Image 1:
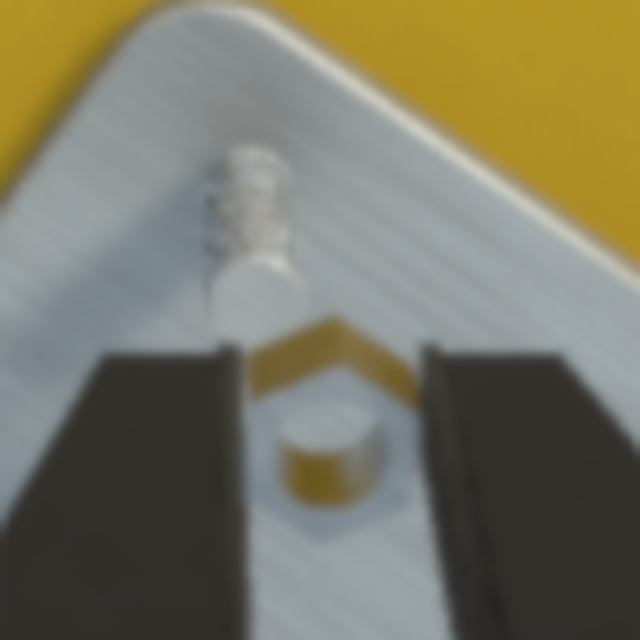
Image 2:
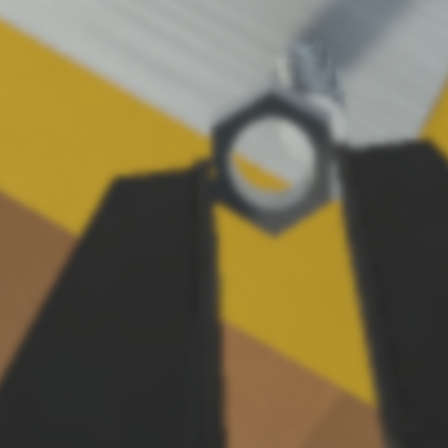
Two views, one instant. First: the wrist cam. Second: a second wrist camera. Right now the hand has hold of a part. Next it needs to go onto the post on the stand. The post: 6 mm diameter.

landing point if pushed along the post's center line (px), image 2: (270,115)
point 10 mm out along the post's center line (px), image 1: (262,390)

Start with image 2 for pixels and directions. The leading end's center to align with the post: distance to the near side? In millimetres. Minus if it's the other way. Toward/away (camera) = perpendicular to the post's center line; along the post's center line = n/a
-2

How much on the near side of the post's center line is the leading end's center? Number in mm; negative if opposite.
2
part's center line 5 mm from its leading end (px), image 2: (272,163)
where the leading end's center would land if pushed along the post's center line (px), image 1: (315,330)
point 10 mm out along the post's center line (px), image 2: (320,171)
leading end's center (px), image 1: (323,399)
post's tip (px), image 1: (255,305)
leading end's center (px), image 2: (272,148)
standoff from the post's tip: 8 mm
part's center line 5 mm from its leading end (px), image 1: (330,454)
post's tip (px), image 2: (314,129)

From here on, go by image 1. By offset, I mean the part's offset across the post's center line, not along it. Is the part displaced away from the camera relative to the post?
Yes

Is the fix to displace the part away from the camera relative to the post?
No
